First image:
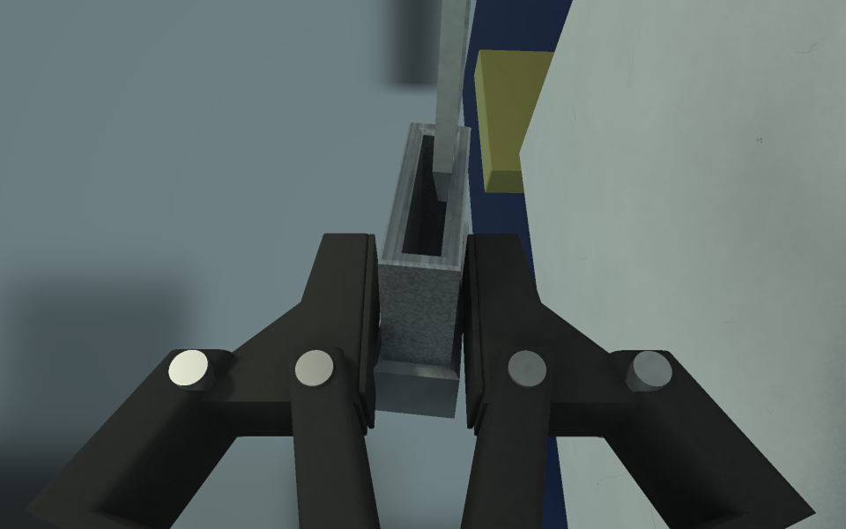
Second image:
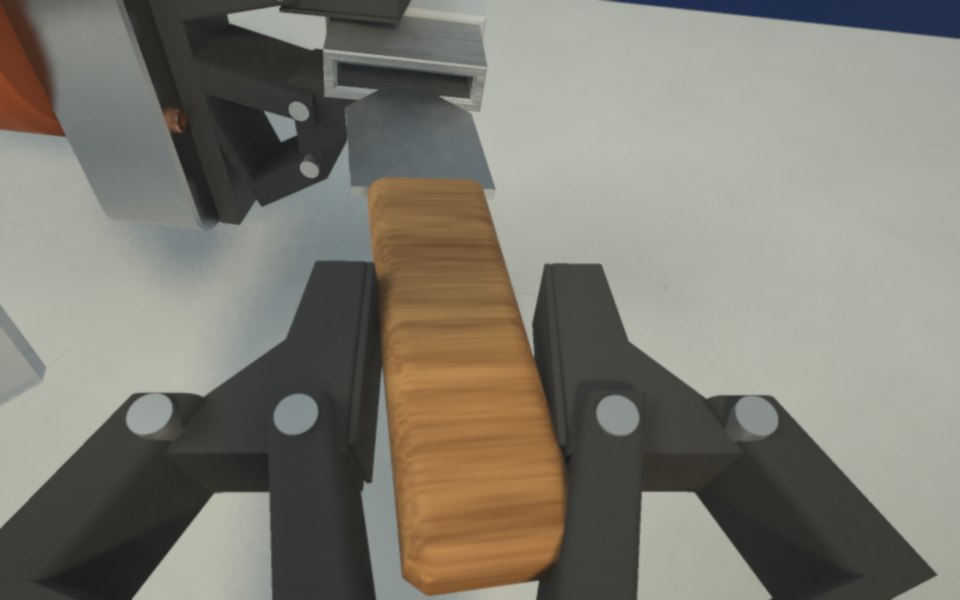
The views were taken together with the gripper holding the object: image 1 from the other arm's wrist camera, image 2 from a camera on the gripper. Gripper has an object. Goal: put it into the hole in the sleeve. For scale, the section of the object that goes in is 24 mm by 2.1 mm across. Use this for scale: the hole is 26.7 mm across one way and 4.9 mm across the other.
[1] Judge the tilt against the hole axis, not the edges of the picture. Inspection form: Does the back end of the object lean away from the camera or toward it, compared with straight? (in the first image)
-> The back end leans 6° away from the camera.
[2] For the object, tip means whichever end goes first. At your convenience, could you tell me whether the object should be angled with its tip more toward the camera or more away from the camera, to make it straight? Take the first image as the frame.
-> Away
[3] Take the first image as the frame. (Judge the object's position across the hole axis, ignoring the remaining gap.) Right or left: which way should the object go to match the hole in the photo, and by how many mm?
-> Left, 1.9 mm
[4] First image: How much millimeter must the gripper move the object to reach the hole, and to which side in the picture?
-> 1.9 mm to the left
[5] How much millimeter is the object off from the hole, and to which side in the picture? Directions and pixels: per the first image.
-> 1.9 mm to the right
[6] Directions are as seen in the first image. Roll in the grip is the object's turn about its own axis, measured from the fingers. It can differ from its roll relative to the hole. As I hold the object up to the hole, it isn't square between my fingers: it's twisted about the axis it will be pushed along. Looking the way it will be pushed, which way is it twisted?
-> Clockwise
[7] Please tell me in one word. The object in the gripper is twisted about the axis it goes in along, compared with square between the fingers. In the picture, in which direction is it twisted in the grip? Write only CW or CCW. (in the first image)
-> CW
